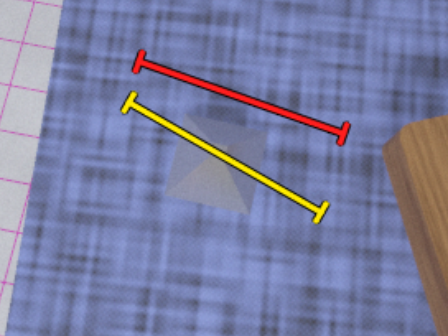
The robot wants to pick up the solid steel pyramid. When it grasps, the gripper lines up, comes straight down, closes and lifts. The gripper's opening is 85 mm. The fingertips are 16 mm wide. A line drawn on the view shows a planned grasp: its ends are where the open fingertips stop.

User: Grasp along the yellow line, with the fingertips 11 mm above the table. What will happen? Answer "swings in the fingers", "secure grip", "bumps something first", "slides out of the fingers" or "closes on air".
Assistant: slides out of the fingers
